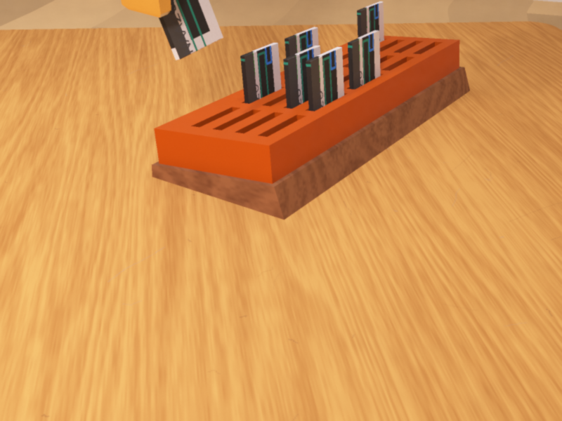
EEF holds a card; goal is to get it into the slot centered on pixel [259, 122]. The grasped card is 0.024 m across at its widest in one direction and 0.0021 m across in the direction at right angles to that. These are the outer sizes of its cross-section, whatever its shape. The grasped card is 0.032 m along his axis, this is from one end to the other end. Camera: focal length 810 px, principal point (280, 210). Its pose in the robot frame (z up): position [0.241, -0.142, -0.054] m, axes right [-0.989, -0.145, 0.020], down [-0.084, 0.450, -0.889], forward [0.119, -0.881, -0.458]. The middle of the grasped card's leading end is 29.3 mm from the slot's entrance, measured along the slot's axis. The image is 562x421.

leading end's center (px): (200, 48)
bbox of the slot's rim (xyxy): [234, 112, 283, 133]
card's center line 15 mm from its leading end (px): (184, 8)
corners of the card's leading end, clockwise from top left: (176, 60), (219, 38), (223, 37), (179, 59)
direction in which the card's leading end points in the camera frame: [0.34, 0.89, 0.31]
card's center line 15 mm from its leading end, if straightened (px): (195, 6)
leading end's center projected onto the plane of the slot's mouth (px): (209, 126)
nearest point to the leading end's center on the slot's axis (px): (252, 44)
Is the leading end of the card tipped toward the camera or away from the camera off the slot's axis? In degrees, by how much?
toward, 6 degrees
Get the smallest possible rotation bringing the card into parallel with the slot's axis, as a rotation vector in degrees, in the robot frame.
[-2, -16, -1]
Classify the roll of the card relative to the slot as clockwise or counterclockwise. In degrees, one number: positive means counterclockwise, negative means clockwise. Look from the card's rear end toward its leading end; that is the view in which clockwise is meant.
-4
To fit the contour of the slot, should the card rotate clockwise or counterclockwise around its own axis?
counterclockwise
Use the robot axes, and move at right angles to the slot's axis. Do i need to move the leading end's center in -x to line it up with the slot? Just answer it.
yes
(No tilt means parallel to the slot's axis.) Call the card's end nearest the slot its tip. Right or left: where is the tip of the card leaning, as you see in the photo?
right
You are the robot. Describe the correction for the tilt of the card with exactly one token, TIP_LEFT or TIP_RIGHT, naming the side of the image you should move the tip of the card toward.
TIP_LEFT
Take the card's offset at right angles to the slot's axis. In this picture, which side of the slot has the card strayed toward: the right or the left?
It has strayed toward the left.
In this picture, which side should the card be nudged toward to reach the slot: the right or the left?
It should be nudged toward the right.
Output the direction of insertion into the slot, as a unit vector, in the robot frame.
[-0.10, 0.05, -0.99]
